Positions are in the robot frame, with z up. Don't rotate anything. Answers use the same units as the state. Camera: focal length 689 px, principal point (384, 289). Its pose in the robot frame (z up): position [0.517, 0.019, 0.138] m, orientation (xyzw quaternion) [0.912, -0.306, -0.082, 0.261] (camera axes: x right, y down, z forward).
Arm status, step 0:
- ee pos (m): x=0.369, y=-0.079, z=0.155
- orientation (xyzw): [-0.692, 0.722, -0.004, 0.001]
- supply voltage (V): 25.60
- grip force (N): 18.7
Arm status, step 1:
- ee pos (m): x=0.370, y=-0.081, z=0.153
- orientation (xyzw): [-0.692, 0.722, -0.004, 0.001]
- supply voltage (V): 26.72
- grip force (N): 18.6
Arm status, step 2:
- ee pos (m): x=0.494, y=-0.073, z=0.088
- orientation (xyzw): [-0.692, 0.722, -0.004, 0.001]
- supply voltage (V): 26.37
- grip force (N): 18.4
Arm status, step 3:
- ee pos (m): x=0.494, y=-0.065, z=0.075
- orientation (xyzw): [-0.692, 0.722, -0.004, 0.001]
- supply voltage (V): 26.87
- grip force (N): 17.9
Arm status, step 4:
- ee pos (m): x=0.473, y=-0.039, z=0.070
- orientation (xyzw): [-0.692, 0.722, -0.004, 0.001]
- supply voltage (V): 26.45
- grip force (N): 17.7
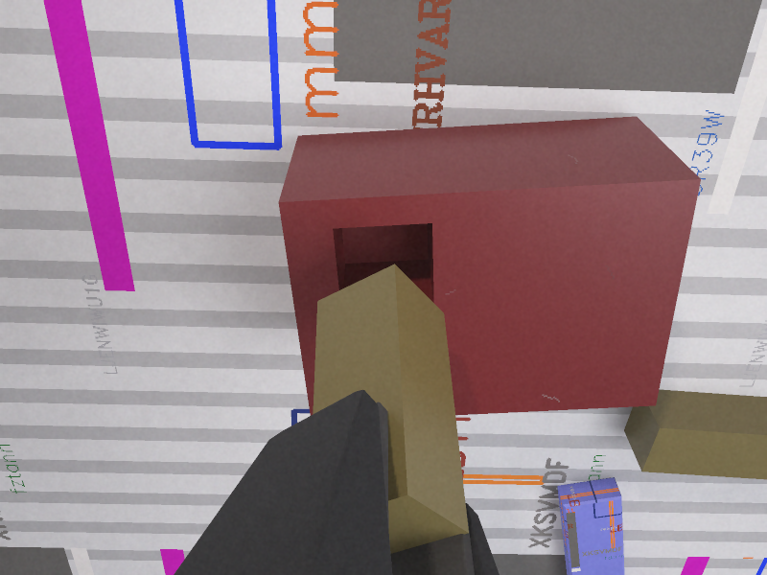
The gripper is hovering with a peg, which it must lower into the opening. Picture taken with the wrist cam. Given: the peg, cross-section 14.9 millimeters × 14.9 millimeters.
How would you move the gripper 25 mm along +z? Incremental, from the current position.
x=0.000, y=0.000, z=0.025
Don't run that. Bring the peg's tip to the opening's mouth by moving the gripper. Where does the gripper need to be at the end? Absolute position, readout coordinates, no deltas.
x=0.474, y=-0.039, z=0.059
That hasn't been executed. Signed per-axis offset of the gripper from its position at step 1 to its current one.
x=0.103, y=0.042, z=-0.083
